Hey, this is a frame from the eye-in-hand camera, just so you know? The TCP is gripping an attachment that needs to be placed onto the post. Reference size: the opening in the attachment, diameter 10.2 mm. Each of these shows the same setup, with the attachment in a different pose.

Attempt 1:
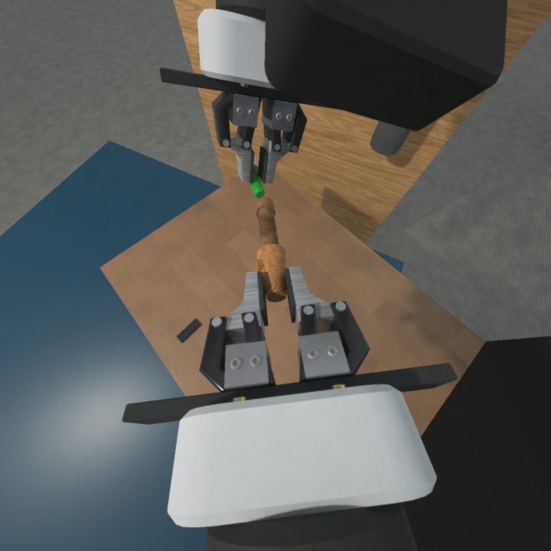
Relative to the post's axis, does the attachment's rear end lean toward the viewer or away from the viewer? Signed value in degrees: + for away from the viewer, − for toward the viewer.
-8
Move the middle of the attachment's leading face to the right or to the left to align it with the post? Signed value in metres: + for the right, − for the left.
-0.001
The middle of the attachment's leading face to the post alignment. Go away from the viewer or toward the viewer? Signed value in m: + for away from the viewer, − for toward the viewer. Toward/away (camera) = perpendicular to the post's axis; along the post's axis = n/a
0.001
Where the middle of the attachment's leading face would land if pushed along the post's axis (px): (260, 193)
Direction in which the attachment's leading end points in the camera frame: [-0.10, -0.78, 0.62]

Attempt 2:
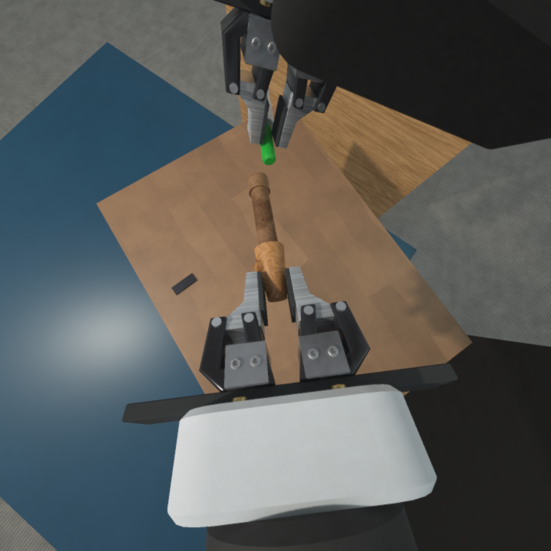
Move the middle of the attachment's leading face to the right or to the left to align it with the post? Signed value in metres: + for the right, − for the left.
0.010
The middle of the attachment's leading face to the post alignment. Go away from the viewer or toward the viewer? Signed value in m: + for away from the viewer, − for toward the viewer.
-0.004
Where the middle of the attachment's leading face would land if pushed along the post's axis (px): (256, 167)
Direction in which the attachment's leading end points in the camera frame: [-0.16, -0.93, 0.33]

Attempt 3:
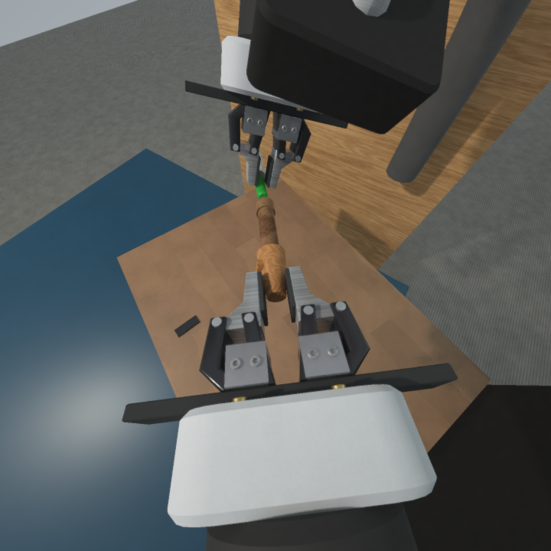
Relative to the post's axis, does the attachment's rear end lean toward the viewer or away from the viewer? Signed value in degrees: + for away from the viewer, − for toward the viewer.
-1
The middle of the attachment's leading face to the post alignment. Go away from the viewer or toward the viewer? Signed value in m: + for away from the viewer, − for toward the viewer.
0.011
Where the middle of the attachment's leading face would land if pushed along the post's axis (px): (261, 186)
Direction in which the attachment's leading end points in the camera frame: [-0.10, -0.78, 0.62]
